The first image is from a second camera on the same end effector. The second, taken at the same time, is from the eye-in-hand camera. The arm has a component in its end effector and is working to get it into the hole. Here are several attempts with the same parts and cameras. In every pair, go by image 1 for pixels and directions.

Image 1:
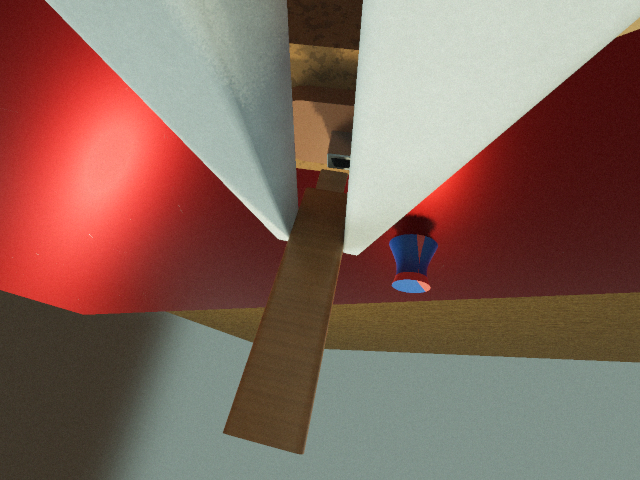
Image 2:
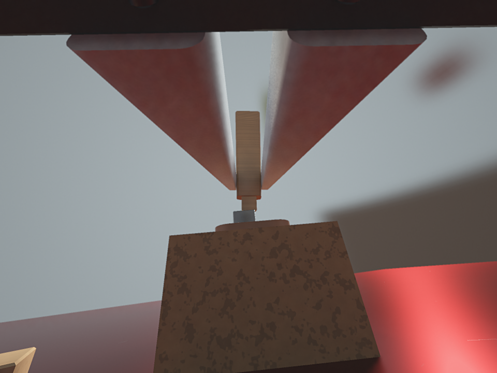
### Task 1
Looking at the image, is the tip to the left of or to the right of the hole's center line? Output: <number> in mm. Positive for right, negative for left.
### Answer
-2.8
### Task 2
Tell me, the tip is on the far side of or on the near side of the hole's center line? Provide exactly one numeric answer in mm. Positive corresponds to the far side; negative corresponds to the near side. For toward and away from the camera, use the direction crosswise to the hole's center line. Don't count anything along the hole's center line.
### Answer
+4.4
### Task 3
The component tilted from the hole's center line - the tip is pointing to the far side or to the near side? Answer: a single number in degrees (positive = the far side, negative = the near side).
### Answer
0
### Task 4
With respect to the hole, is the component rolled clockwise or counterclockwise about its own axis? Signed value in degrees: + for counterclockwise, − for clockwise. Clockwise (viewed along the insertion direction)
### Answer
+3

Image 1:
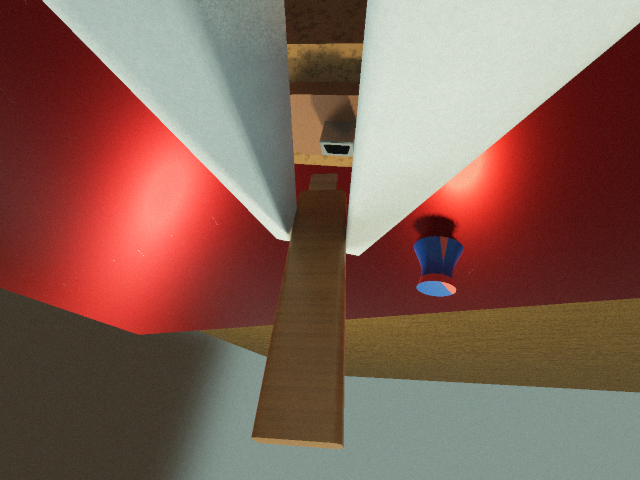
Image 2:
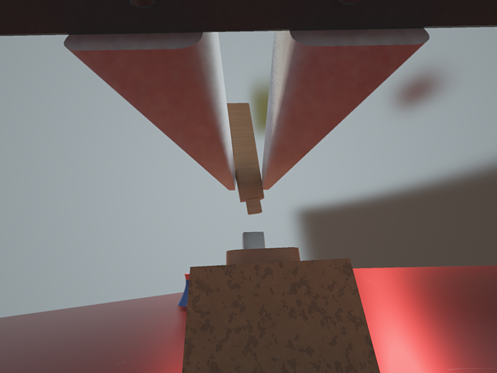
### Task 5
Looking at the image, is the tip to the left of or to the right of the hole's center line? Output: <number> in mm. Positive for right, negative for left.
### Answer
-1.8
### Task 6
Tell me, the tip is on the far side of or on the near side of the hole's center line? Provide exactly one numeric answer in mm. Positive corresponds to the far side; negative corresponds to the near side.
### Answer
+2.0
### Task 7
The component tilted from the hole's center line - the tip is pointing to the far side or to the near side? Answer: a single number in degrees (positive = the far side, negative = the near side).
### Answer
+8
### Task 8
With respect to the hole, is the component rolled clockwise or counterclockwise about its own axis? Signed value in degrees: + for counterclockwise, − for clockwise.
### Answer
+1

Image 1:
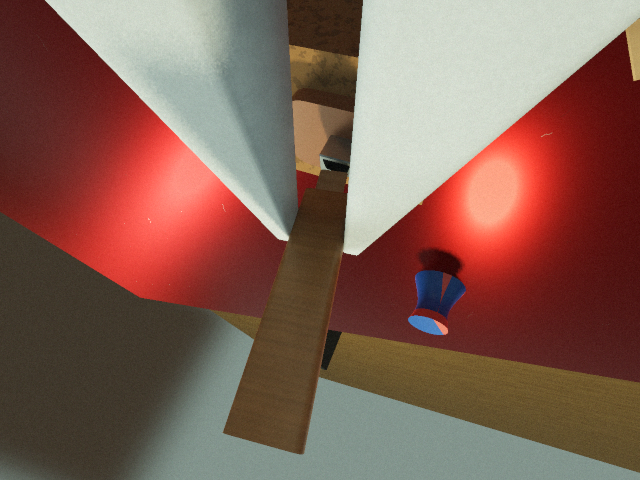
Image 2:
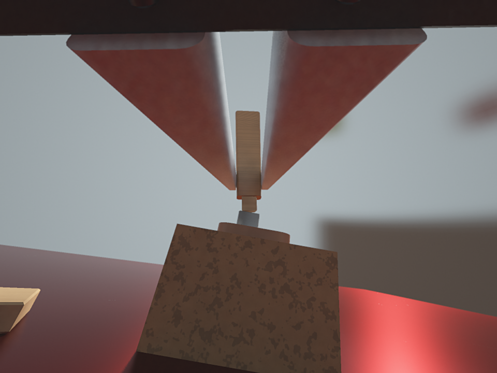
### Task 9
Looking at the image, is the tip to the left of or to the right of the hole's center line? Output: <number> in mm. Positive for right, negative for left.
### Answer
+0.7
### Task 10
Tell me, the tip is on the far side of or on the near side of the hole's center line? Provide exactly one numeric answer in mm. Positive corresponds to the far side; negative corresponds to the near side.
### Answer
+1.7
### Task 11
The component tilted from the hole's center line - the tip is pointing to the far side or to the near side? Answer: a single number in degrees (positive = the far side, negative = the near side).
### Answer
0
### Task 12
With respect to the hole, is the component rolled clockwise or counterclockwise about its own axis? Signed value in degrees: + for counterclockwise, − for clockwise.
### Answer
-1

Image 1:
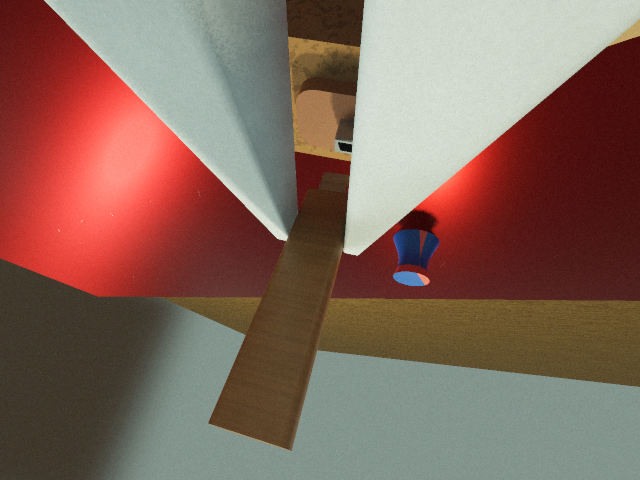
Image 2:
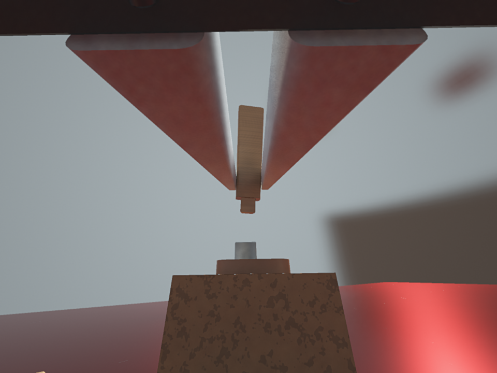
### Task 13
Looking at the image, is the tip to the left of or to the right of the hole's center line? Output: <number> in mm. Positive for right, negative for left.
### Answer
-1.7
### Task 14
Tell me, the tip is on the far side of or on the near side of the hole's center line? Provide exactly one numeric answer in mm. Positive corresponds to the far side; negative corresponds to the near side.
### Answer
-3.9
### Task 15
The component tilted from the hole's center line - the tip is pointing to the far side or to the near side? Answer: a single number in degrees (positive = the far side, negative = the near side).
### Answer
+5
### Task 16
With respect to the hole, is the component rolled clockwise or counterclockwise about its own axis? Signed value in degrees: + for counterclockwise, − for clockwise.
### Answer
+8

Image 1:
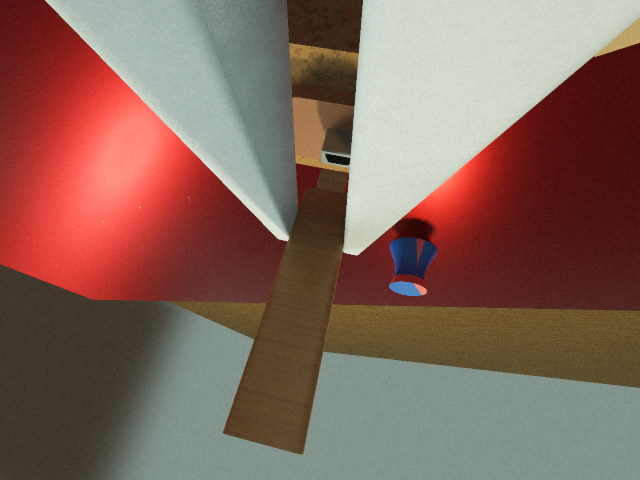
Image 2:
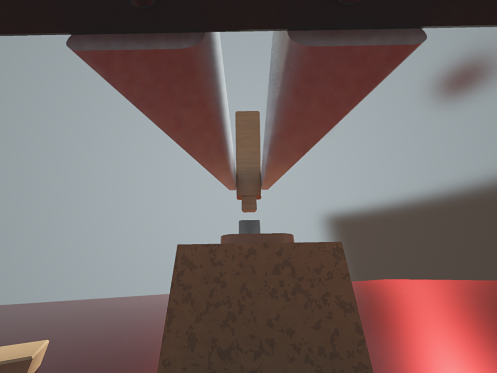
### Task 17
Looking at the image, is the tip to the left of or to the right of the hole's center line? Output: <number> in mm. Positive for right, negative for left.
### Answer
0.0
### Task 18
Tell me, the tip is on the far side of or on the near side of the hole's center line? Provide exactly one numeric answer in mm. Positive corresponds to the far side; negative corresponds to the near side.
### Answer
0.0
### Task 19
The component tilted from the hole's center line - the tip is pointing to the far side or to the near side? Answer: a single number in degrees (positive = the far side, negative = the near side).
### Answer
0
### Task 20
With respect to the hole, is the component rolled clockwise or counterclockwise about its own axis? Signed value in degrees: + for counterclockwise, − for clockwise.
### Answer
0

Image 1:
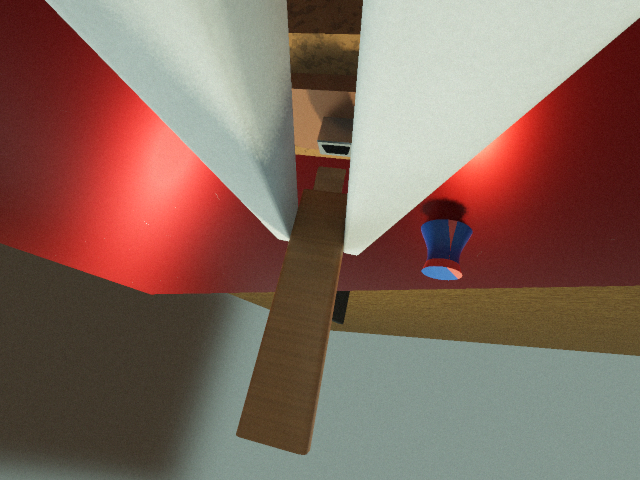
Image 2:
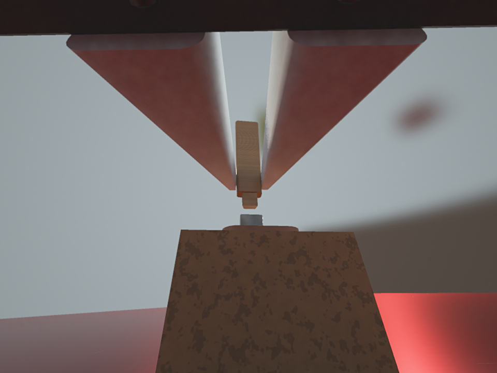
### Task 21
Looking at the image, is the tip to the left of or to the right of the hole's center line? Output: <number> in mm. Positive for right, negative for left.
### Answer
+0.6
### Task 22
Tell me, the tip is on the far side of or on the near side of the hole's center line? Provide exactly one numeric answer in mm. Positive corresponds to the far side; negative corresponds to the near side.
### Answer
+2.1
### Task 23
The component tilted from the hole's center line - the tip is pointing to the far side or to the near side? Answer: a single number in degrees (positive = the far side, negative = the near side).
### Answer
-6
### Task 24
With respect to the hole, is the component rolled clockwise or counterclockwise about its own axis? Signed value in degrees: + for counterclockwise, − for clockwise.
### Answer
0
